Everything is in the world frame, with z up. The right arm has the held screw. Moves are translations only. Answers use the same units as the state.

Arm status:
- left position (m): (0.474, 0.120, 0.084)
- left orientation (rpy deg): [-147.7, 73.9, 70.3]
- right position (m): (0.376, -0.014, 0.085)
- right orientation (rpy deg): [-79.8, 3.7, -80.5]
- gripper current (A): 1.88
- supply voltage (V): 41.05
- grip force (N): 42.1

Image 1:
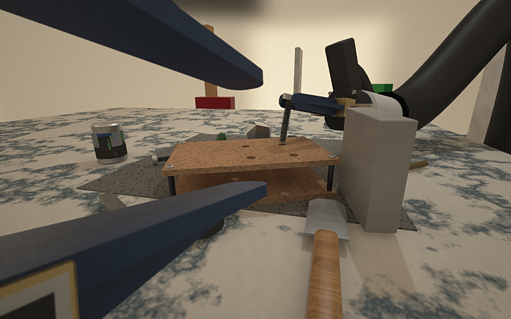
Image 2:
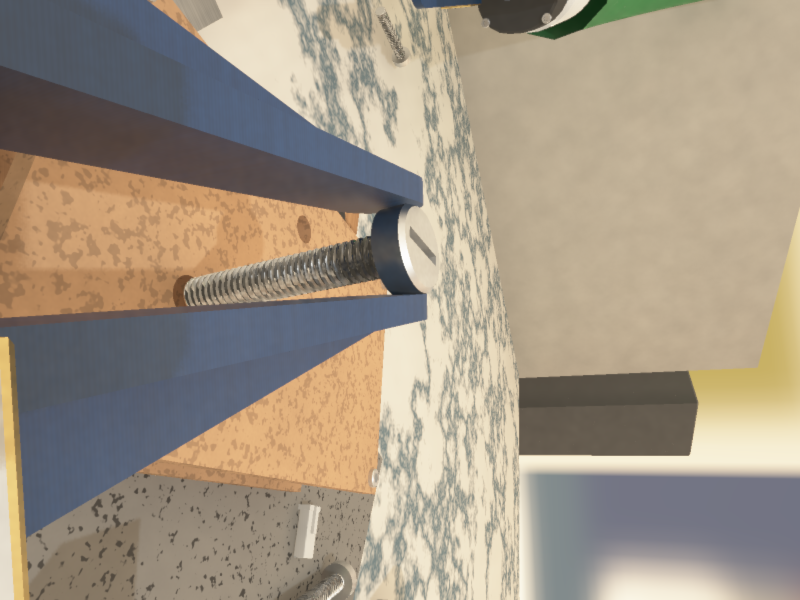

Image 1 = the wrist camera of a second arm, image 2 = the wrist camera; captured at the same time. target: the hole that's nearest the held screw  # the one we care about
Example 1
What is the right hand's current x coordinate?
0.376
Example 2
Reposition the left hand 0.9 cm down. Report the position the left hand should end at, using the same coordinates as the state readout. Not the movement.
(0.474, 0.120, 0.075)
